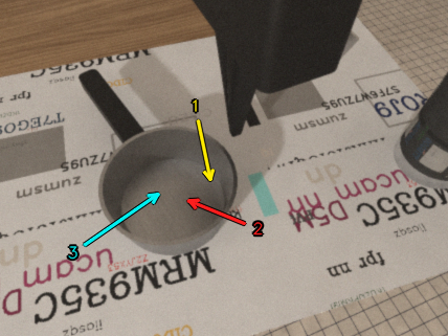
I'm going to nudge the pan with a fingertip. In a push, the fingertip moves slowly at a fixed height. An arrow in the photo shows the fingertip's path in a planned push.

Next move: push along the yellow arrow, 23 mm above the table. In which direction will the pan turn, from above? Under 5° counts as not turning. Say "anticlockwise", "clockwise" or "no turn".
clockwise
